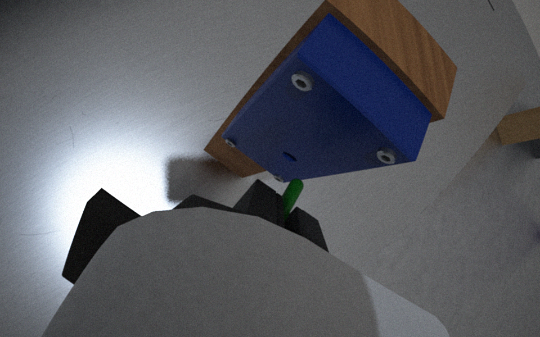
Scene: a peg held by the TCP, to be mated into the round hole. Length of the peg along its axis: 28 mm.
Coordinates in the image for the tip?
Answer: (299, 180)
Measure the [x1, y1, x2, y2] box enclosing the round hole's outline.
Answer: [282, 152, 296, 162]
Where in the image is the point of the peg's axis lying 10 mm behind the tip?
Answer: (287, 202)
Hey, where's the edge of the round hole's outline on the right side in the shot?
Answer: (296, 161)
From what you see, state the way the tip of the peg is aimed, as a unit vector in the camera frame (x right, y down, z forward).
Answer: [0.47, -0.71, 0.53]
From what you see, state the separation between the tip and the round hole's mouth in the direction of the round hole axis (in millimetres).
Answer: 8.3 mm
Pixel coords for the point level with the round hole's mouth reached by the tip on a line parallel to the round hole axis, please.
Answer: (310, 162)
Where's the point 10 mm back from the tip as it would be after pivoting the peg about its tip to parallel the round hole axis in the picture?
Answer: (285, 203)
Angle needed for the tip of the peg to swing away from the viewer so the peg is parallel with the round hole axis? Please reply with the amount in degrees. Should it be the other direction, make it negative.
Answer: -15.5
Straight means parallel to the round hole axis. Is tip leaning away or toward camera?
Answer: away
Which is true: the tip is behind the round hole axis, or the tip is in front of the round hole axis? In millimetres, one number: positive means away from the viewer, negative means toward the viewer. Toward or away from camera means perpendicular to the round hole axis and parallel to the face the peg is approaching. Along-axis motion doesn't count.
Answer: -7.4
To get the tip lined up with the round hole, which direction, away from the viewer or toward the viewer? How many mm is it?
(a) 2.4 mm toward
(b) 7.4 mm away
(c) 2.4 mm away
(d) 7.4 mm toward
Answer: b
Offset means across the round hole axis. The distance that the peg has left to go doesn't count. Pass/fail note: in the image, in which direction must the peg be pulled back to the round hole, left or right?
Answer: Left
